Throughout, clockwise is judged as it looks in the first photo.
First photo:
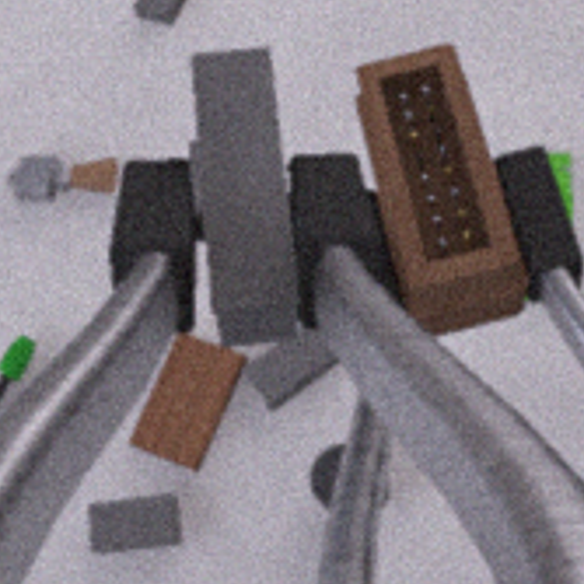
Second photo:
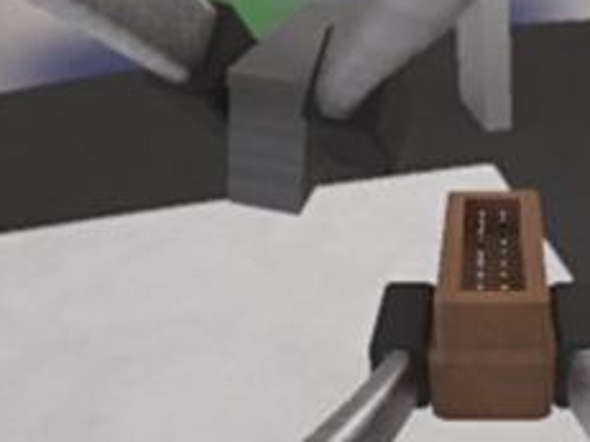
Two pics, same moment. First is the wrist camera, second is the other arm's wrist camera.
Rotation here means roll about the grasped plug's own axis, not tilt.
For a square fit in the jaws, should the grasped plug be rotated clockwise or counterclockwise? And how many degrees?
Clockwise, 3°
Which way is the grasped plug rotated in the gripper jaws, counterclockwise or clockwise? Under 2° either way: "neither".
Counterclockwise
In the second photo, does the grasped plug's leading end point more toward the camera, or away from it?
Away
